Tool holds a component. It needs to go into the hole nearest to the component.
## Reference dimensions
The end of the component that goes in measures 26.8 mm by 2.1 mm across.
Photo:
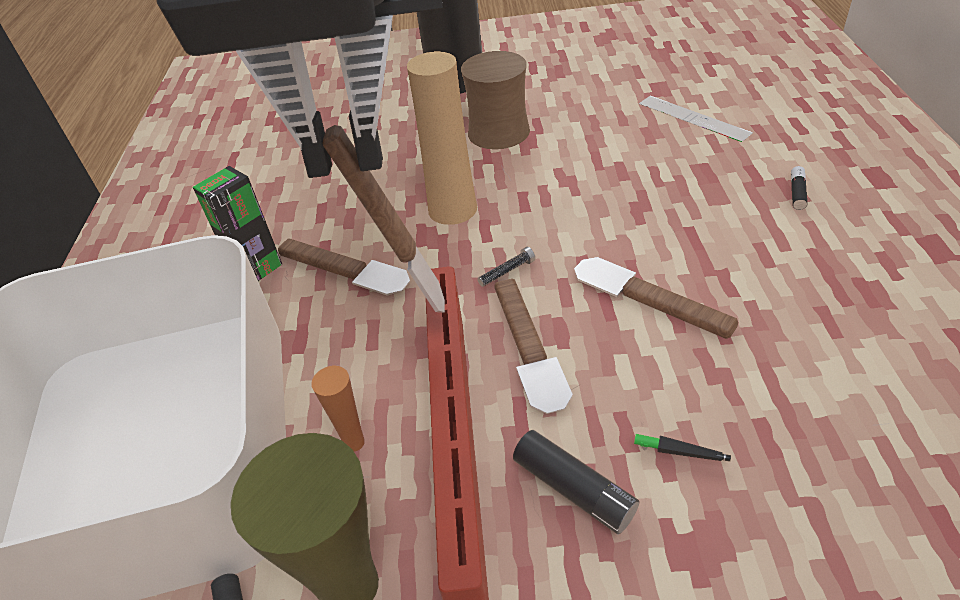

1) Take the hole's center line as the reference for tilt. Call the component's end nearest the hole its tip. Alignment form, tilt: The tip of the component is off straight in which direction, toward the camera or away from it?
The tip is off straight by 9° toward the camera.
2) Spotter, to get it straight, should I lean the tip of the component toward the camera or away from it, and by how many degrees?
Away from the camera, 9°
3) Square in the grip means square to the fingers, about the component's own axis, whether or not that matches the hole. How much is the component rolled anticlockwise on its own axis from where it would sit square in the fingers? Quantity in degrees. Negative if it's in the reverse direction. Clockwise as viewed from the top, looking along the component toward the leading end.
-1
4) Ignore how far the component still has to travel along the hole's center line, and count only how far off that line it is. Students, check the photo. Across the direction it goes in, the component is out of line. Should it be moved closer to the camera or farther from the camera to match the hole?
Farther
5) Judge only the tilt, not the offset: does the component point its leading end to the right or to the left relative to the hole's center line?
Right
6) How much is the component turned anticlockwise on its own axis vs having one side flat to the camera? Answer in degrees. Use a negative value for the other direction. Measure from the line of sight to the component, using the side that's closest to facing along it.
-19
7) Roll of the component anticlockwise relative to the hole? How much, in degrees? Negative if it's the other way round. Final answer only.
0
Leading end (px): [443, 306]
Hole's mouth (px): [445, 326]
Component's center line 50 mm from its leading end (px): [400, 239]
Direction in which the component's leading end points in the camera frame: [0.43, 0.70, 0.56]
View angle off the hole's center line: 43°
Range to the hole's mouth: 41.3 cm
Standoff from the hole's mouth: 23 mm
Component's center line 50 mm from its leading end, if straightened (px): [431, 238]
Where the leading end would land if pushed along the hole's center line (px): [448, 333]
